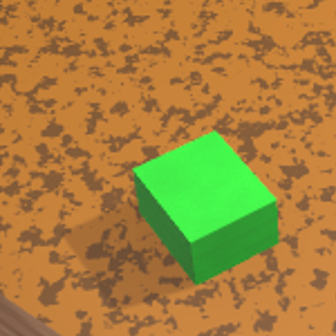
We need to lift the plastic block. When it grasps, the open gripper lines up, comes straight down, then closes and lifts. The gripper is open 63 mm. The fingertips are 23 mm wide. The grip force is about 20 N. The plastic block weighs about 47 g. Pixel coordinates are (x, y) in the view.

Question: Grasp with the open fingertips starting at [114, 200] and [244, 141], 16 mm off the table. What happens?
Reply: It's held firmly, and lifts cleanly.
